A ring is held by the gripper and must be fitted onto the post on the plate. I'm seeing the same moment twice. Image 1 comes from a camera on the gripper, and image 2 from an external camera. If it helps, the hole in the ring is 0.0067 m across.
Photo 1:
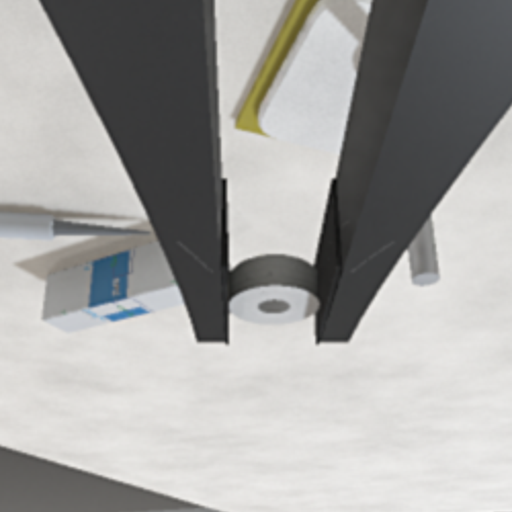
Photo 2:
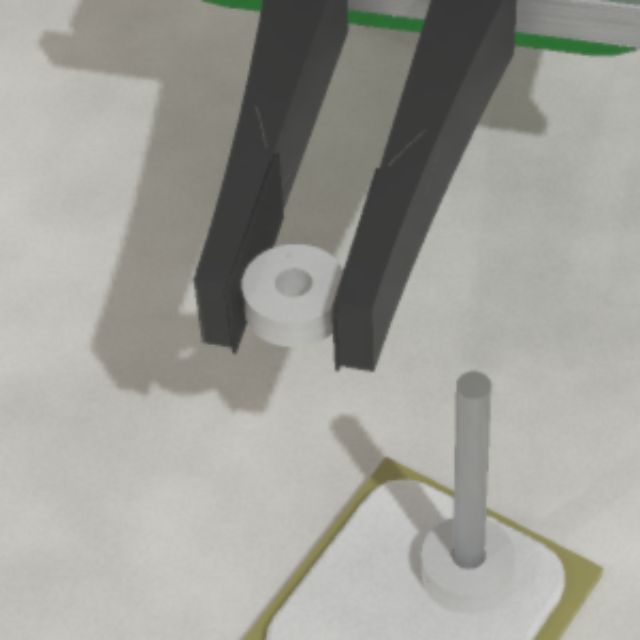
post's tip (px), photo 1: (425, 279)
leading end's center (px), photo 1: (273, 275)
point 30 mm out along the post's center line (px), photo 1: (441, 410)
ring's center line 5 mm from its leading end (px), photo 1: (273, 297)
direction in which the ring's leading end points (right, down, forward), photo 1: [0.00, -0.92, 0.38]
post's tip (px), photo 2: (473, 385)
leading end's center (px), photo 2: (295, 308)
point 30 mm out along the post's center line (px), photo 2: (477, 273)
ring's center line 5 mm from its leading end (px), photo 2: (294, 290)
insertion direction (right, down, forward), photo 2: [0.06, 0.65, 0.75]
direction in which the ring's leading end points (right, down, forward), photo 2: [0.06, 0.65, 0.75]
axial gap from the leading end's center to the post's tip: 3 mm
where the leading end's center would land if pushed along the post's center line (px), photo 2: (296, 319)
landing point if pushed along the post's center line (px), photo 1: (272, 262)
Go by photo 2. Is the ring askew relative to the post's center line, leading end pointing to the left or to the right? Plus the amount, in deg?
0°
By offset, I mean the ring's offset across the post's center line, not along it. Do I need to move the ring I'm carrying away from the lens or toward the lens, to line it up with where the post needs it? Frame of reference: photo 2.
I need to move it toward the lens.
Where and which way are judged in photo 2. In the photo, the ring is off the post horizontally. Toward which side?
The left side
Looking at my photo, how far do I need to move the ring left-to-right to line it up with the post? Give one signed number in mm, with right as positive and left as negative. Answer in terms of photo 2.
+31 mm
